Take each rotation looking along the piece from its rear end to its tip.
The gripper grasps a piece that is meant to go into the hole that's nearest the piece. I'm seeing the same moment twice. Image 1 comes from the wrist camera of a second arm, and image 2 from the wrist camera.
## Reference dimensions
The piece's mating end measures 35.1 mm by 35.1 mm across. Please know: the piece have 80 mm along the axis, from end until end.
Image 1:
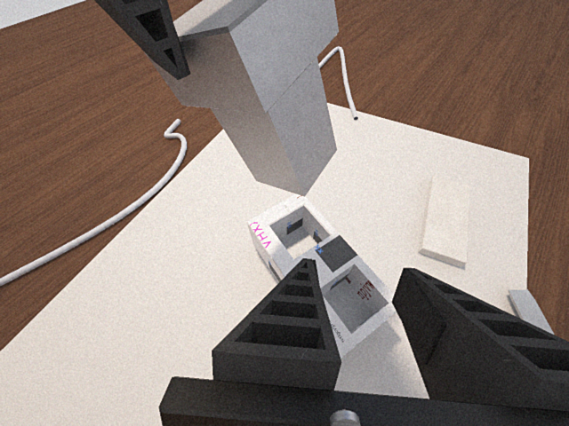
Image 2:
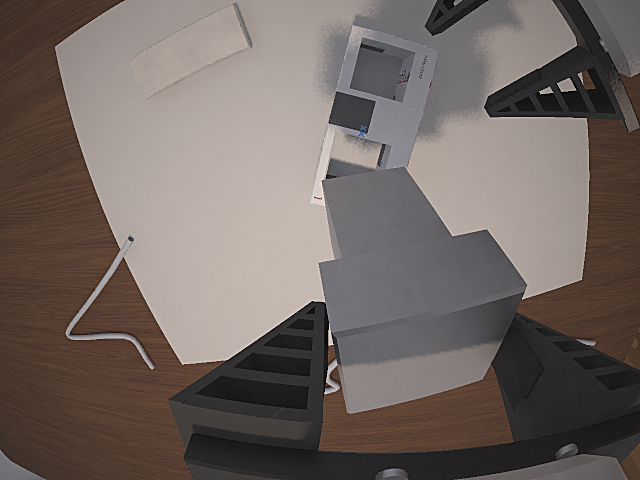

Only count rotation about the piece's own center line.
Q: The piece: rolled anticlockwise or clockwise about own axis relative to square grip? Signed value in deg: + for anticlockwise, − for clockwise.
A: 11.9
